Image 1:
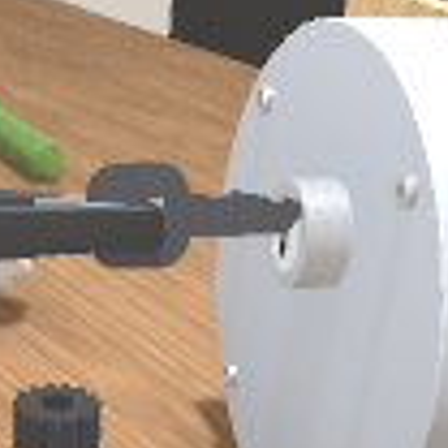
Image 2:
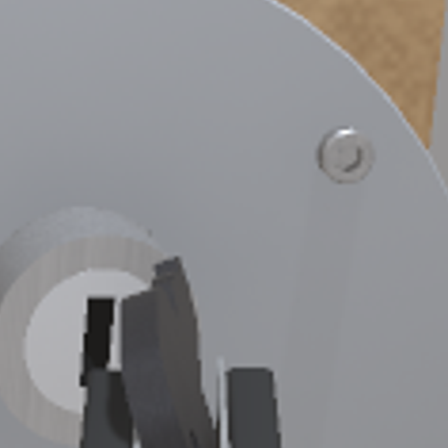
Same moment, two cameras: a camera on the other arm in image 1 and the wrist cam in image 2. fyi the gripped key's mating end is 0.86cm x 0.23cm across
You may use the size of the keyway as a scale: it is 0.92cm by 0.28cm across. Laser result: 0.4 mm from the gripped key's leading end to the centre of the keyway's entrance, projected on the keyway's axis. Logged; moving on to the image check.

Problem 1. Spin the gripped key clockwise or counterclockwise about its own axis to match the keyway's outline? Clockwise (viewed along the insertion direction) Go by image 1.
Clockwise
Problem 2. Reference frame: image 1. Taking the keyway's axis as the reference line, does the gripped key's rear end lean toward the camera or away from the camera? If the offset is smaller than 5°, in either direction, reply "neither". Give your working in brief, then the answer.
If it were straight, the gripped key would be seen about 66° from end-on
It's seen about 81° from end-on
Its rear end leans 81 - 66 = 15° away from the camera, so its tip points toward the camera
Answer: Away
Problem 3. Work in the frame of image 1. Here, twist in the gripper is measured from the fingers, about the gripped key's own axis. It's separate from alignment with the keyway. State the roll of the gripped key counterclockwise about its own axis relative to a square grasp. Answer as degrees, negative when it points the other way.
18
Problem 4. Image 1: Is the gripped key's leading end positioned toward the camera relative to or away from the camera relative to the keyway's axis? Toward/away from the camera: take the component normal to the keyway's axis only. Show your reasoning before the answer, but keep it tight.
Image 1: tip at (301, 209), keyway at (284, 234)
Image 2: tip at (172, 271), keyway at (97, 341)
Let g be the gap along the axis, d the offset away from image 1's camera, and s the offset downward in image 1
s ≈ -4.6 mm
In image 1 it looks -3.1 mm out along the axis: 0.92 g + 0.39 d = -3.1
In image 2 it looks 9.8 mm across the axis (right is positive): -0.95 d - 0.3 s = 9.8
Solving: g = 0.4 mm, d = -8.9 mm
Answer: Toward
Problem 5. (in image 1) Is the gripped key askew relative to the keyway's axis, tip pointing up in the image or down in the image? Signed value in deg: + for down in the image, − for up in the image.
0
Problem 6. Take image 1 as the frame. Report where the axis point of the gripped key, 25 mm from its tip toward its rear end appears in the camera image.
(170, 215)
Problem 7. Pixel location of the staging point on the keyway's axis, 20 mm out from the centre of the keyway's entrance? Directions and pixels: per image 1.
(189, 238)
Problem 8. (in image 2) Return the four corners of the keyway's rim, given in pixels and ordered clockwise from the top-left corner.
(87, 296), (115, 296), (106, 386), (79, 386)
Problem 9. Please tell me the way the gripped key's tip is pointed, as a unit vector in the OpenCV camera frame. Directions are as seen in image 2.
[-0.02, -0.19, 0.98]
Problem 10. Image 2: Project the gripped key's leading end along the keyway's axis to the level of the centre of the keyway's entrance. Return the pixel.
(170, 269)
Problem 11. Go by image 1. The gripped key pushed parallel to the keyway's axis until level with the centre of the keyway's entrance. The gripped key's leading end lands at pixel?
(303, 209)
